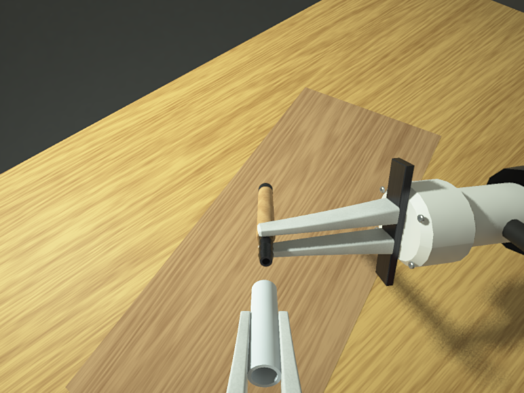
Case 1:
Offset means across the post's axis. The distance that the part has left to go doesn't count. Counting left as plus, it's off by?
0.9 mm
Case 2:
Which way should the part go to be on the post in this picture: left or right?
right
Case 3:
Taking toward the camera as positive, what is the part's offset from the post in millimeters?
-1.3 mm
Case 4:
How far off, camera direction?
1.3 mm too far from the camera.
